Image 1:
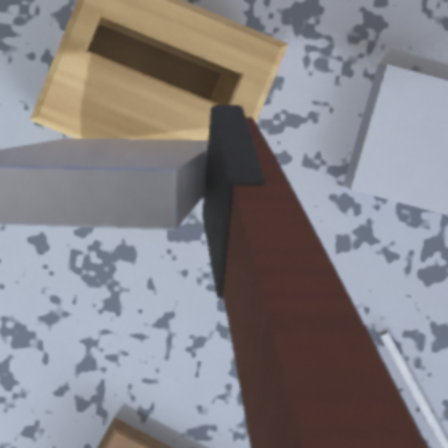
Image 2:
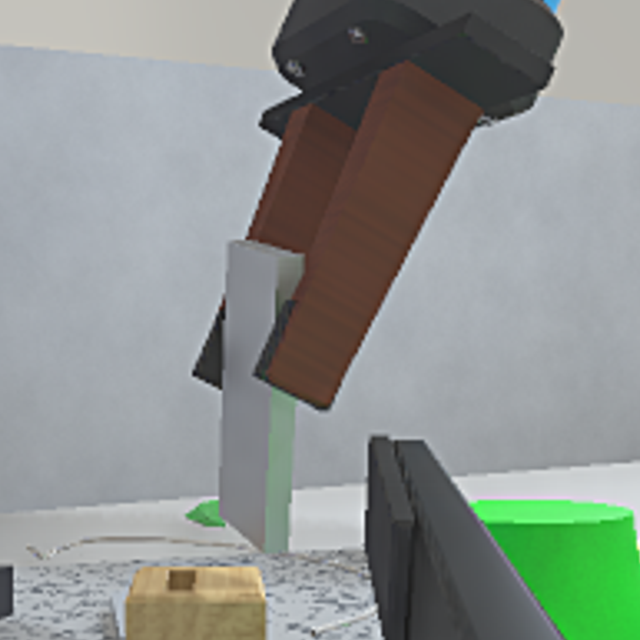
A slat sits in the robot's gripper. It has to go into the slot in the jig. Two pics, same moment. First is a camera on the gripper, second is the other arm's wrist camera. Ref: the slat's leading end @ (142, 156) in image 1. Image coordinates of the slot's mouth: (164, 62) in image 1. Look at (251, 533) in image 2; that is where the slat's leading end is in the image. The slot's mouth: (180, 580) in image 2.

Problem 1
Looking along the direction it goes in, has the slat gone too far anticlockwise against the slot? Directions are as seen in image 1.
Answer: Yes

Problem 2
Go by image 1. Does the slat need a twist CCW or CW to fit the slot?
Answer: It needs a 22° twist CW.

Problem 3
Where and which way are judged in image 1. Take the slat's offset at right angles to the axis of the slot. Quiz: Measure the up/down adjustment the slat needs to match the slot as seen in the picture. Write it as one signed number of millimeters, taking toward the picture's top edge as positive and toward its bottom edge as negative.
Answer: +18.4 mm

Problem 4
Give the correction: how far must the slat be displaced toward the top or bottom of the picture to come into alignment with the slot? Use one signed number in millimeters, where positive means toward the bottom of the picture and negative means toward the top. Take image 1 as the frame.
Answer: -18.4 mm

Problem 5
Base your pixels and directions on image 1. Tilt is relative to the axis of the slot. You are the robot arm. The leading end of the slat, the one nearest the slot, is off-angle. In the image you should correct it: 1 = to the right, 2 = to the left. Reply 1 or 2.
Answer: 2

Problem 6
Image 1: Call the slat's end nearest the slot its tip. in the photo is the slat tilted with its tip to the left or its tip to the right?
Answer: right

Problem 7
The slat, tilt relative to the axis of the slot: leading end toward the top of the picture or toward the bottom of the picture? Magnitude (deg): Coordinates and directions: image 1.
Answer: down, 2°

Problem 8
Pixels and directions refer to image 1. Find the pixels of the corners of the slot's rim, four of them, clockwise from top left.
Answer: (100, 16), (241, 73), (227, 107), (86, 50)

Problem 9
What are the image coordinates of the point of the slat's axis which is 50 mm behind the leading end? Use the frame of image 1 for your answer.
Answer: (87, 178)

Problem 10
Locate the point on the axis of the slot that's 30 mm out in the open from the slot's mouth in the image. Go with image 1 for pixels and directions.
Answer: (178, 60)

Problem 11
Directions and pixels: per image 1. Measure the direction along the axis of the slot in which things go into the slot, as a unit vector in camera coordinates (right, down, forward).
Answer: [0.00, -0.08, 1.00]

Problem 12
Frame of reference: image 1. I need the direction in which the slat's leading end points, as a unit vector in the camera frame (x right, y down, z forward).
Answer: [0.21, -0.05, 0.98]

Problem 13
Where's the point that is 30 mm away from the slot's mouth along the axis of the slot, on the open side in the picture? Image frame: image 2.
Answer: (178, 466)

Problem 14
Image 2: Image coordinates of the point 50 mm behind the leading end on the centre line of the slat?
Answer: (259, 345)

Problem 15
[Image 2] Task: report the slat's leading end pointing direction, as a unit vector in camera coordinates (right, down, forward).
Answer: [-0.02, 0.96, 0.28]

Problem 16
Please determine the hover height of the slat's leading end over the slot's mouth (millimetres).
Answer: 11.9 mm

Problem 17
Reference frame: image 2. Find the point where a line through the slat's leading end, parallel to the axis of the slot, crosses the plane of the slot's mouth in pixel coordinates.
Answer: (252, 578)

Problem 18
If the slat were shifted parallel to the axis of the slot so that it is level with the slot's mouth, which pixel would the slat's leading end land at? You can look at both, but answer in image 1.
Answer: (138, 151)
